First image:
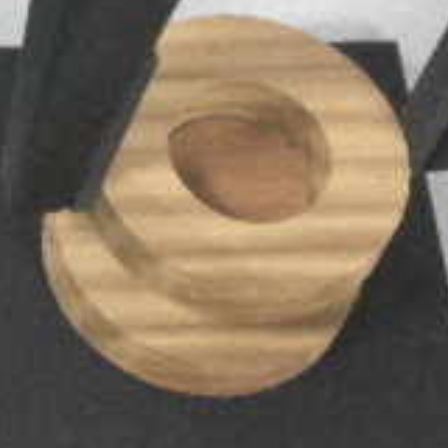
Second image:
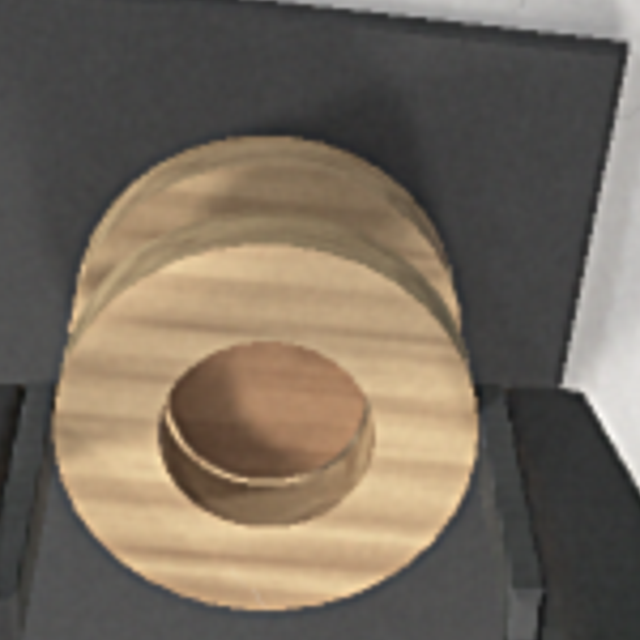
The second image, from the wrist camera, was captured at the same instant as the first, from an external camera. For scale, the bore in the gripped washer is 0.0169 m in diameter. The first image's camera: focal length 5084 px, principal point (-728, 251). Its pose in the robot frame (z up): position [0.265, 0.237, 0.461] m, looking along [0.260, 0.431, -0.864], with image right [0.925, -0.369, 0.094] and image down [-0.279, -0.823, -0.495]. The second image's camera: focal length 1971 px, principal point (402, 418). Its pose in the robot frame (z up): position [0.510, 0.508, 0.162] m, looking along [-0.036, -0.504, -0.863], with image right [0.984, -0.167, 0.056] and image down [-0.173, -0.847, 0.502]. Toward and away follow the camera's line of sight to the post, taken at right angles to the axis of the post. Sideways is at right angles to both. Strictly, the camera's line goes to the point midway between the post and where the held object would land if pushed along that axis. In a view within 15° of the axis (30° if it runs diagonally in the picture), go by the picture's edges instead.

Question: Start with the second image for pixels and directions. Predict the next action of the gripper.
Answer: It's lined up and straight, so slide it straight on.
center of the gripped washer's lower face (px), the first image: (233, 183)
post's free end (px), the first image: (233, 185)
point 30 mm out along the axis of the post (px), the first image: (312, 30)
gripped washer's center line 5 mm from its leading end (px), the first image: (246, 158)
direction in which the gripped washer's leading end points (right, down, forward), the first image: [-0.09, 0.49, 0.86]
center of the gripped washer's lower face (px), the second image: (267, 396)
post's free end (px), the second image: (266, 396)
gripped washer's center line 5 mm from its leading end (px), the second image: (267, 427)
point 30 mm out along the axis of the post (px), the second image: (265, 615)
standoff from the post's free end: 0.2 mm
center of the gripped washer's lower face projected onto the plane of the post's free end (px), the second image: (267, 395)
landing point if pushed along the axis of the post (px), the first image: (233, 184)

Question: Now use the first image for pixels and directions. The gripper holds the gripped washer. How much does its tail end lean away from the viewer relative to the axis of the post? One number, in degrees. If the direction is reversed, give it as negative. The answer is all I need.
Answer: -0.1
